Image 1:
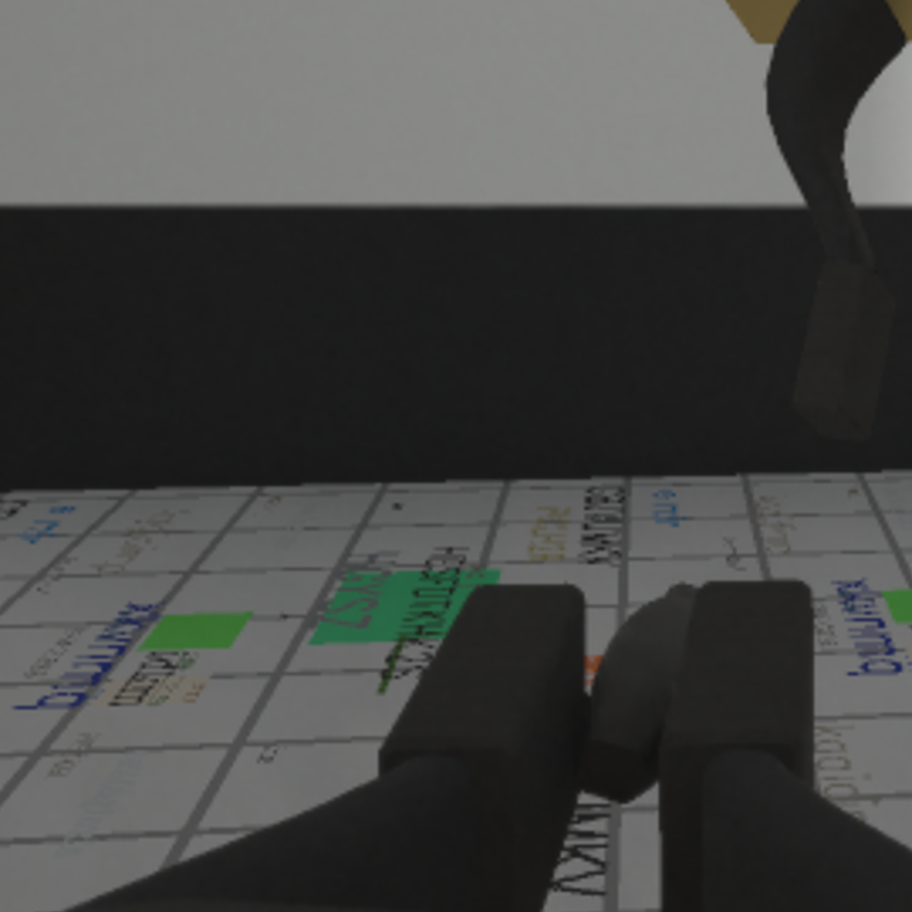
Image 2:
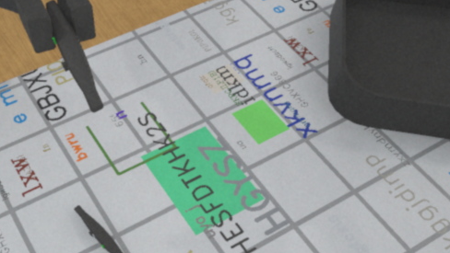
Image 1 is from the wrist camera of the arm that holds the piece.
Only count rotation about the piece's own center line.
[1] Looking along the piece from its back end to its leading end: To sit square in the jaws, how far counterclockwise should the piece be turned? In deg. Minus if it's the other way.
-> 16.8

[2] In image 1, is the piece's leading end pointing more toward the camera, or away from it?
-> Away

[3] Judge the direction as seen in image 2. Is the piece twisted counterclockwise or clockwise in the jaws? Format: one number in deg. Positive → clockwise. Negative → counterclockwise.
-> -16.8
